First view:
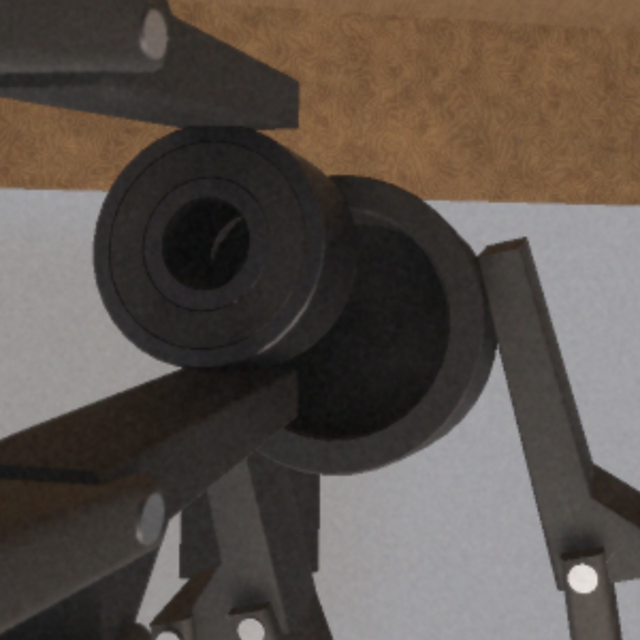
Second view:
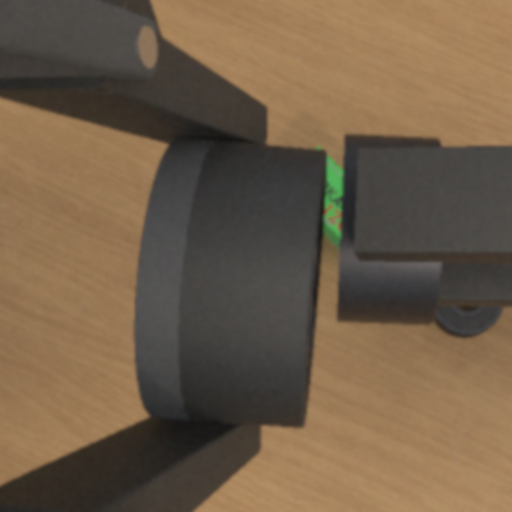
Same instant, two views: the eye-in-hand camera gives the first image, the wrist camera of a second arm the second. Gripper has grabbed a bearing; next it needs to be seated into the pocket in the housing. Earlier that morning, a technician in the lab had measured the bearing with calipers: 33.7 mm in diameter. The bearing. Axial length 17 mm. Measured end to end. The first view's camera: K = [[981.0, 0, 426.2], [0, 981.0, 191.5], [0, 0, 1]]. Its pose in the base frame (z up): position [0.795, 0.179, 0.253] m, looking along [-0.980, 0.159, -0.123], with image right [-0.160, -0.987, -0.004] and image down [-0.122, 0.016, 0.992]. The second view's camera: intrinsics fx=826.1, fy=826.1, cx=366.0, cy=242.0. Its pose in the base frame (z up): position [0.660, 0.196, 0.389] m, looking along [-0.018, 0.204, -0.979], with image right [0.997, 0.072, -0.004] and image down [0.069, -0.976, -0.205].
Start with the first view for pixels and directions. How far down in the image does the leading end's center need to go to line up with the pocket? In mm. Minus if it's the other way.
6.3
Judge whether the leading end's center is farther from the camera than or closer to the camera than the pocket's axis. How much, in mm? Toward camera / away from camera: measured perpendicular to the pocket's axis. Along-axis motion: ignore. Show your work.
The first view: leading end at (251, 255), pocket at (335, 321)
The second view: leading end at (340, 227), pocket at (316, 287)
Let g be the gap along the axis, d the offset away from the first view's camera, and s the offset downward in the first view
s ≈ -6.3 mm
In the first view it looks 14.3 mm out along the axis: 0.25 g + 0.96 d + 0.08 s = 14.3
In the second view it looks 3.5 mm out along the axis: 1.0 g + 0.01 d - 0.02 s = 3.5
Solving: g = 3.2 mm, d = 14.6 mm
Answer: Farther, 14.6 mm
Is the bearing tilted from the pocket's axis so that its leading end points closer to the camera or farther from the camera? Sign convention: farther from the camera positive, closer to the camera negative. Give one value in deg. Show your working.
If it were straight, the bearing would be seen about 20° from end-on
It's seen about 22° from end-on
Its back end leans 22 - 20 = 2° farther from the camera, so its leading end points closer to the camera
Answer: -2
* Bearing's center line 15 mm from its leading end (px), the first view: (210, 244)
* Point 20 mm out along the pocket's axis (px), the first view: (297, 314)
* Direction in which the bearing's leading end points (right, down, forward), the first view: [0.20, 0.16, 0.97]
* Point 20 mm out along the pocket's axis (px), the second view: (436, 297)
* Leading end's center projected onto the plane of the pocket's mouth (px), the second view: (322, 226)
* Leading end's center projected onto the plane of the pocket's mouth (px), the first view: (257, 258)
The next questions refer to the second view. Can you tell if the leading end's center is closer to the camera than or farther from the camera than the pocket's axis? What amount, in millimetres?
Farther, 11.8 mm
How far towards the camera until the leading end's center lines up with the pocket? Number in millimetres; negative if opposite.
11.8
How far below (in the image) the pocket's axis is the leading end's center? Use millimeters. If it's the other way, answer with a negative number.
-10.6
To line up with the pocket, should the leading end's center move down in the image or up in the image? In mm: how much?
Down, 10.6 mm
